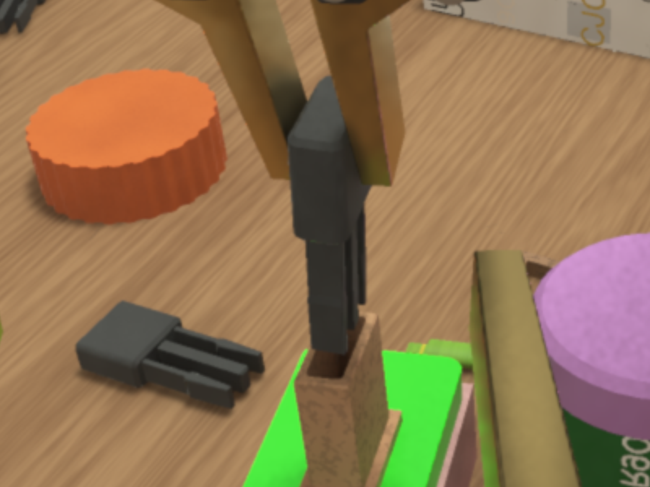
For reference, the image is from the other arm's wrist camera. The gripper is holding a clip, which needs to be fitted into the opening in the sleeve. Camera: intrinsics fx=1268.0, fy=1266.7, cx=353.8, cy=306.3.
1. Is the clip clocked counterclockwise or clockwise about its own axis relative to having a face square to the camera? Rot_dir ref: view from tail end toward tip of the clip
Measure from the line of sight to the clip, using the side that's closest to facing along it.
clockwise
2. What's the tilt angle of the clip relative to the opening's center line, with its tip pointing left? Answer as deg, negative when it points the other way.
4
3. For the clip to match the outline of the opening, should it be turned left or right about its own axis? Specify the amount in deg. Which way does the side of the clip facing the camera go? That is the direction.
0 degrees
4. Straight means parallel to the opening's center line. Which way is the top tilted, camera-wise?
Toward the camera.
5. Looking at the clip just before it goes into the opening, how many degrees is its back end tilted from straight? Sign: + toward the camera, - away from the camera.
+2°
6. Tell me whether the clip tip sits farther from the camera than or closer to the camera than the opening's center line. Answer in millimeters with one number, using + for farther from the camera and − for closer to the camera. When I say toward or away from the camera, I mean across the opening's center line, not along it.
2.2
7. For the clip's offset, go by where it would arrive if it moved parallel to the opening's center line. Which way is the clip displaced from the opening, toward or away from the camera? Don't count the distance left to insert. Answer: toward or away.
away
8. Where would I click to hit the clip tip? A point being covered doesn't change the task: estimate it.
(339, 323)
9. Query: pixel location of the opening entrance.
(336, 345)
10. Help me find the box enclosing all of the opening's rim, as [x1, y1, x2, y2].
[304, 313, 367, 380]
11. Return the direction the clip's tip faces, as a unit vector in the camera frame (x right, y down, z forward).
[0.02, 0.76, 0.65]
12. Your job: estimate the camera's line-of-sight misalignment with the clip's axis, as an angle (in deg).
49 degrees
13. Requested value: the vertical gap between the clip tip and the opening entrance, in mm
3.1 mm
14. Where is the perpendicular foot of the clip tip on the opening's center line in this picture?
(334, 332)
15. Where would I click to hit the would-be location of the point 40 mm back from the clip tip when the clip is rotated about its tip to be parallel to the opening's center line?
(313, 129)
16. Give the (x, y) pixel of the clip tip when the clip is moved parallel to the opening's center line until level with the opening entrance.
(341, 337)
